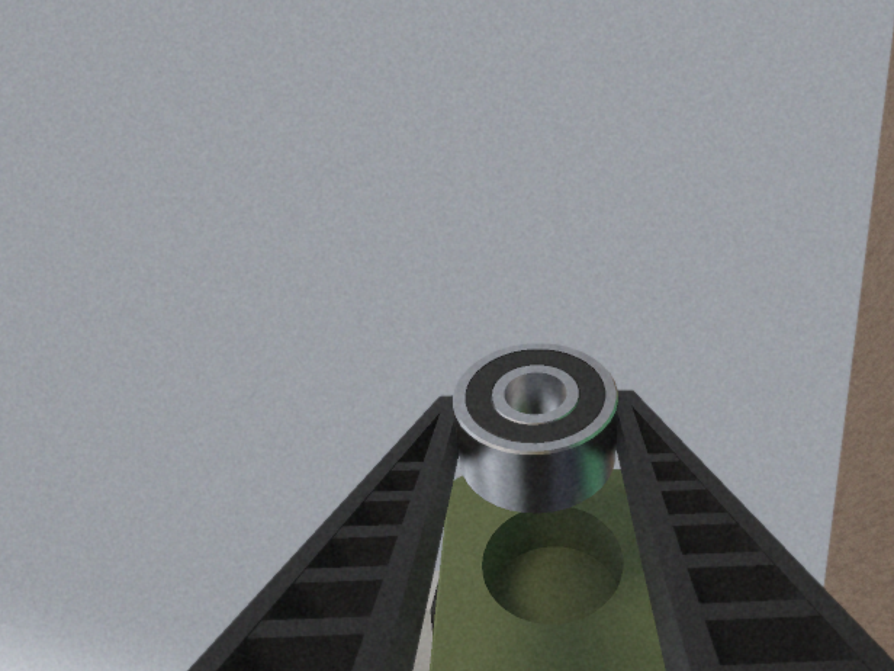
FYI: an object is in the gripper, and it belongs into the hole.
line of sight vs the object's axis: 44°
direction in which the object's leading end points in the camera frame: [0.01, 0.81, 0.58]
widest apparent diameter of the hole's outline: 141 px
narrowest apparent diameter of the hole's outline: 118 px
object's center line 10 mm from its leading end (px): (535, 397)

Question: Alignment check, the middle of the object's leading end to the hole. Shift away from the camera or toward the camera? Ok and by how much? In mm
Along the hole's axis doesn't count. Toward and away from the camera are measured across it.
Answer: away, 0.3 mm

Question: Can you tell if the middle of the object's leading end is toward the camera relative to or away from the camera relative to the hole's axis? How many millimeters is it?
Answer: toward, 0.3 mm
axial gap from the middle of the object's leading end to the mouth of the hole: 24.5 mm

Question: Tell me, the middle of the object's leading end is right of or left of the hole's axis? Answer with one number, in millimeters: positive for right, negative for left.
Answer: -1.6

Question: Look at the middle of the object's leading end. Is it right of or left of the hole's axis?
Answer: left
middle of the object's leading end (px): (537, 451)
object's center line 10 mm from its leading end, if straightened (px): (535, 397)

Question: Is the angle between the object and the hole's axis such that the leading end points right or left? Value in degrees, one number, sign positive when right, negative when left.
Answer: 0
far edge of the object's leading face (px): (536, 399)
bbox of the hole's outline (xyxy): [482, 505, 623, 624]
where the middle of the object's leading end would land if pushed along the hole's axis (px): (542, 562)
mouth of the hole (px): (552, 560)
